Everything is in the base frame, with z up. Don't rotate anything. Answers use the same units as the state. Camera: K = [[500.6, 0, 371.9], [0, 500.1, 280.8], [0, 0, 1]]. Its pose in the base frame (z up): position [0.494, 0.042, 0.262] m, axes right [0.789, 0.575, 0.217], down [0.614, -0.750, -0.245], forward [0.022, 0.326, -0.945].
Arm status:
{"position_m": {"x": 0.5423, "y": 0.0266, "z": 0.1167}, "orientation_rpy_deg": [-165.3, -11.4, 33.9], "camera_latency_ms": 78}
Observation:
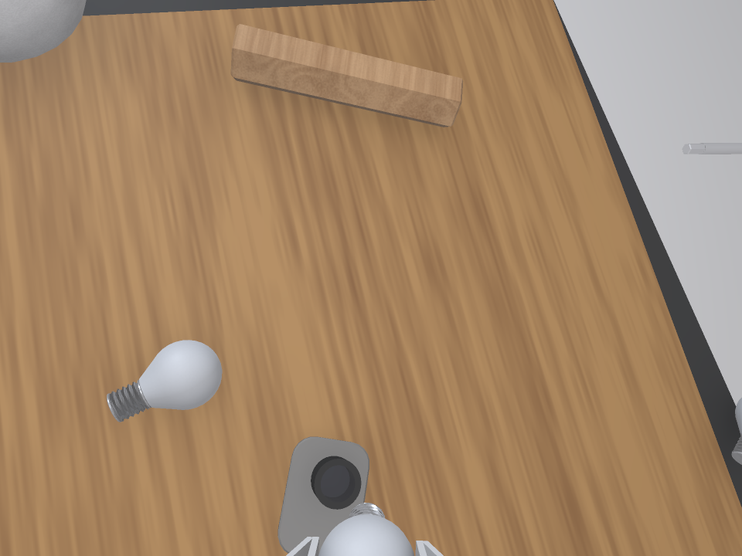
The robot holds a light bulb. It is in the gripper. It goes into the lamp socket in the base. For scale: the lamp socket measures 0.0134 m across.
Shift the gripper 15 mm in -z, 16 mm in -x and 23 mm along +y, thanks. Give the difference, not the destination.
{"x": -0.0160, "y": 0.0230, "z": -0.0150}
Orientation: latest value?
[-165.3, -11.4, 33.9]
